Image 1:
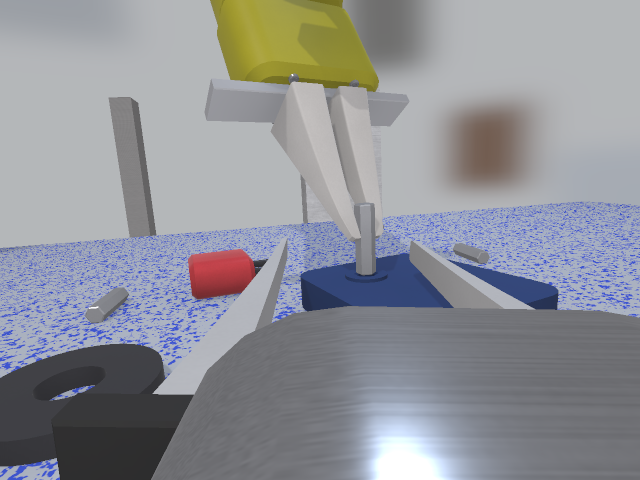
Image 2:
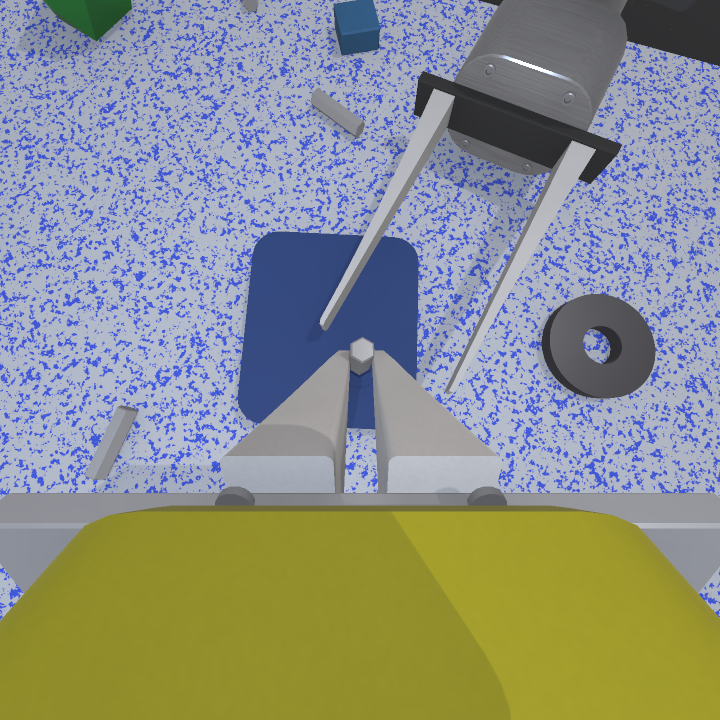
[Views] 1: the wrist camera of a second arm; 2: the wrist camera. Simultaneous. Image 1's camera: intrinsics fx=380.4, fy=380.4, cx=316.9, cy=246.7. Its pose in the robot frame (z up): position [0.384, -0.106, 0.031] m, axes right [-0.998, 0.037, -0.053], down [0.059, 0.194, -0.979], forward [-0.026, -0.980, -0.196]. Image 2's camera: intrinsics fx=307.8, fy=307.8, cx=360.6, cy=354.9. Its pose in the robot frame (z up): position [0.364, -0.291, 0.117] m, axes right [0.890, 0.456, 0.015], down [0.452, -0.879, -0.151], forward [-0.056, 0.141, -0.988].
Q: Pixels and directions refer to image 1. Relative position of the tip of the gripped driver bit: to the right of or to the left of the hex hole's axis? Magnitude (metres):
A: 0.0000 m
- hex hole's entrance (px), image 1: (366, 273)
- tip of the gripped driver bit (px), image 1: (366, 272)
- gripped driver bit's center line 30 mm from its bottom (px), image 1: (364, 208)
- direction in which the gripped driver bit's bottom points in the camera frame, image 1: [0.06, 0.97, 0.24]
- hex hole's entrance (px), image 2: (359, 364)
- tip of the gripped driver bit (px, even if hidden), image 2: (359, 364)
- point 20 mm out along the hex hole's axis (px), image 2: (359, 358)
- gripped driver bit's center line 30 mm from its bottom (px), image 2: (362, 351)
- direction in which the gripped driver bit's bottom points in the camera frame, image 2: [-0.04, 0.19, 0.98]
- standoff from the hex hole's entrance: 0.0003 m
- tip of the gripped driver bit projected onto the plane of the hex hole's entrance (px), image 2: (359, 364)
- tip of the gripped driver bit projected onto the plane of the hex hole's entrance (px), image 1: (366, 273)
